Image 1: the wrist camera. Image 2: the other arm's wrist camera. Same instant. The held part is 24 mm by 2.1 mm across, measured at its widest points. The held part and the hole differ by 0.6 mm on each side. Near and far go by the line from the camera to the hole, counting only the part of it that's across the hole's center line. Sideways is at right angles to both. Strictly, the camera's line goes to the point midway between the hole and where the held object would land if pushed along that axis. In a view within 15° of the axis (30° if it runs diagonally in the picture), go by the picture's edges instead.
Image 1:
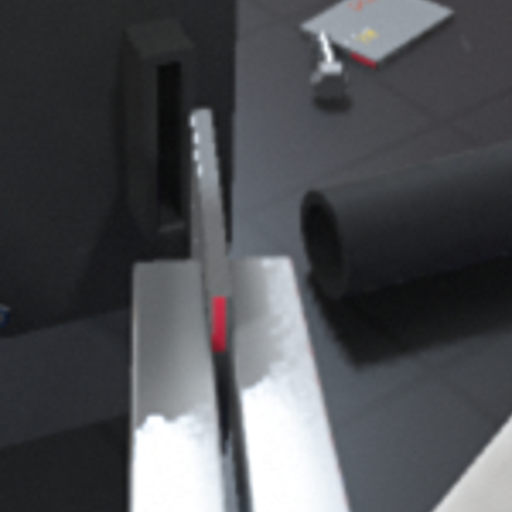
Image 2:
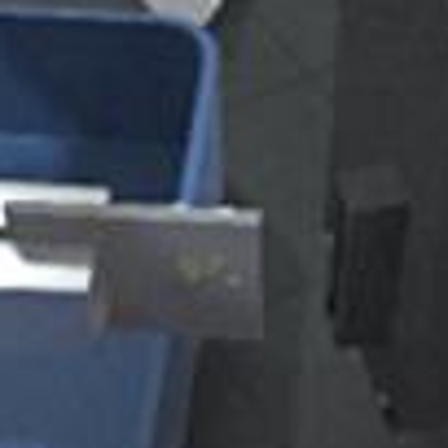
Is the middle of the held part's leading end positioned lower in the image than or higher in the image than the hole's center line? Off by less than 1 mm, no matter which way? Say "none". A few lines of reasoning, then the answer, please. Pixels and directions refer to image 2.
Leading end at [263, 279], hole at [336, 267]
Gap along the axis ≈ 9.8 mm
Pushed straight in, it lands at [336, 266]
Its miss has a component of 0.9 px up in the image
Scale that way ≈ 7.69 px/mm
Offset = 0.9 / 7.69 = 0.1 mm
Answer: none
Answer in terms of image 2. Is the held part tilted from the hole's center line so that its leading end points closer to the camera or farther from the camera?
closer
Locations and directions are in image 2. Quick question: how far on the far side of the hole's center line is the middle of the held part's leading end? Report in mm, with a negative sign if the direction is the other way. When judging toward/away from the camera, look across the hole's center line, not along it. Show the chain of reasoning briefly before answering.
Image 2: leading end at [263, 279], hole at [336, 267]
Image 1: leading end at [200, 190], hole at [171, 149]
Let g be the gap along the axis, d the offset away from image 2's camera, and s the offset downward in image 2
s ≈ -0.1 mm
In image 2 it looks 9.5 mm out along the axis: 0.98 g + 0.2 d = 9.5
In image 1 it looks 0.3 mm across the axis (right is positive): -0.89 d + 0.45 s = 0.3
Solving: g = 9.8 mm, d = -0.4 mm
Answer: -0.4
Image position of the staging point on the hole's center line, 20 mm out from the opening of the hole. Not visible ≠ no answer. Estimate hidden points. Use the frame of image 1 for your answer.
[230, 243]
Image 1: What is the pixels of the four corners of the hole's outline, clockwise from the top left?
[157, 67], [182, 62], [183, 224], [160, 229]
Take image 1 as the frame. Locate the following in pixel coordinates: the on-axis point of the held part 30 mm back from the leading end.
[218, 366]
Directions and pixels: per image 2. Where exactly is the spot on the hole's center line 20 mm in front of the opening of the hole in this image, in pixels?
[184, 294]
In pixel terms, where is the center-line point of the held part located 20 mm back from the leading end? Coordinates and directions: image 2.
[108, 271]
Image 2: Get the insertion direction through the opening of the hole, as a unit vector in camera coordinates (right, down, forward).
[0.98, -0.18, 0.11]
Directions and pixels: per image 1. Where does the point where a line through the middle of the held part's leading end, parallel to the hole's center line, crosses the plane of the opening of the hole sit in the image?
[172, 146]
